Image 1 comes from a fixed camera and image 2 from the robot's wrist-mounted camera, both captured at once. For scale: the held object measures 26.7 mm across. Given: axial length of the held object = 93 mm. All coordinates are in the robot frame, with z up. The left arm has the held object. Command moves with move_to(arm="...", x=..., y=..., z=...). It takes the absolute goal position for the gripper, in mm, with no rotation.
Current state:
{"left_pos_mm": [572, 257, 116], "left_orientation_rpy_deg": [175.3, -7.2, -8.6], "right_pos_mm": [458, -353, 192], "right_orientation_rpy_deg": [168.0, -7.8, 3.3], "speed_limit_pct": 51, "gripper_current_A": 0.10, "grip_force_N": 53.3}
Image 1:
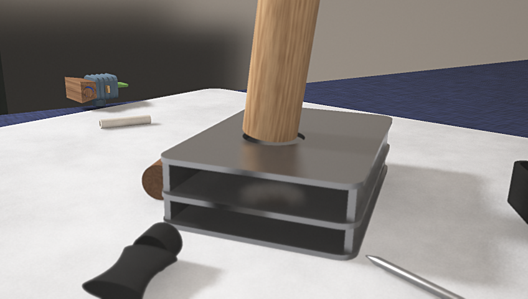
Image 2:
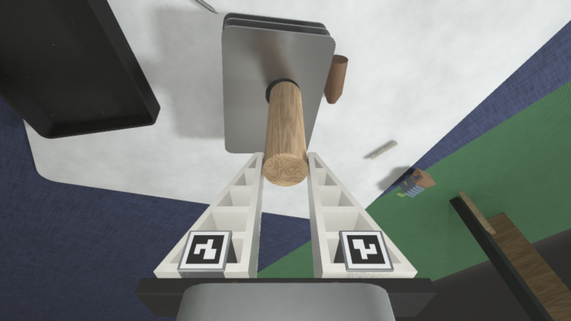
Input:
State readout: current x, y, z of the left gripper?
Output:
[572, 257, 116]
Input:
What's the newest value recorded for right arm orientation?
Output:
[168.0, -7.8, 3.3]
